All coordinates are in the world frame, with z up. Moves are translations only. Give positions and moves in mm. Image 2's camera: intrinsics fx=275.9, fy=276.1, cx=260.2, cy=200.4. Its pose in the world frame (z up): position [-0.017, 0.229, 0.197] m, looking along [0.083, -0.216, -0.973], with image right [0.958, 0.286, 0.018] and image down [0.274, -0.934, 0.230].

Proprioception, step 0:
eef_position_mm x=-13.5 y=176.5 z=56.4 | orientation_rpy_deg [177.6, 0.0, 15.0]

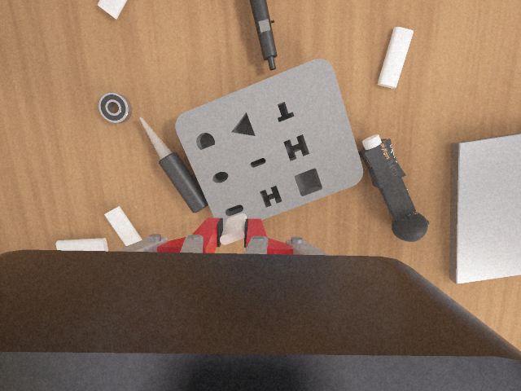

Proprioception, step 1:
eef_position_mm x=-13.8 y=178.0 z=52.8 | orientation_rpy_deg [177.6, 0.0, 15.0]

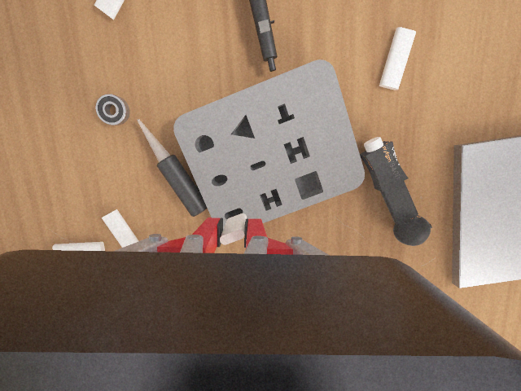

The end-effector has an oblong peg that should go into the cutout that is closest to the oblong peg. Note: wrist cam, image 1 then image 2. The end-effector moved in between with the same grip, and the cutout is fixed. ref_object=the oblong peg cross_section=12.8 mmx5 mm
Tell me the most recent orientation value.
[177.6, 0.0, 15.0]
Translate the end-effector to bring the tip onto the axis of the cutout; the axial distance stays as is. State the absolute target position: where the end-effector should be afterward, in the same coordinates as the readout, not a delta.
x=-16.5 y=175.9 z=52.8
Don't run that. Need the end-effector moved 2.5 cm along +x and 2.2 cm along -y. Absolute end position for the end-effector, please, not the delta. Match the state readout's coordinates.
x=11.2 y=156.0 z=52.8
